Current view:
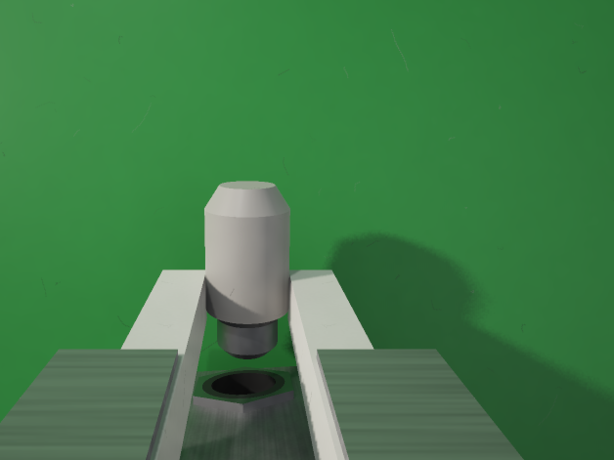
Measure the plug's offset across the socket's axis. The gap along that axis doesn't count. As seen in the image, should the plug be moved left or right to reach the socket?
Left

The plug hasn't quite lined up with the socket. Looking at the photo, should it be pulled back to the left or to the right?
It should be pulled back to the left.

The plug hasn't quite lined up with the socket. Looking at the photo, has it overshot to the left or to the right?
It has overshot to the right.

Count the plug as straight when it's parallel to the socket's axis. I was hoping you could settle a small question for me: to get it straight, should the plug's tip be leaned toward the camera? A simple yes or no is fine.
Yes

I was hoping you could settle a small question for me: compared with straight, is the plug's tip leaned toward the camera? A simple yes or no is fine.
No

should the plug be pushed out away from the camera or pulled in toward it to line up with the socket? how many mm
pulled in toward the camera, 5.9 mm

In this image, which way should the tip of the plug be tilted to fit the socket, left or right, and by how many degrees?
Right, 3 degrees

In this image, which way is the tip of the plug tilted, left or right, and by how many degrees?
Left, 3 degrees

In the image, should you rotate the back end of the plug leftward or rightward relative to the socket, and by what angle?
Leftward, 3°
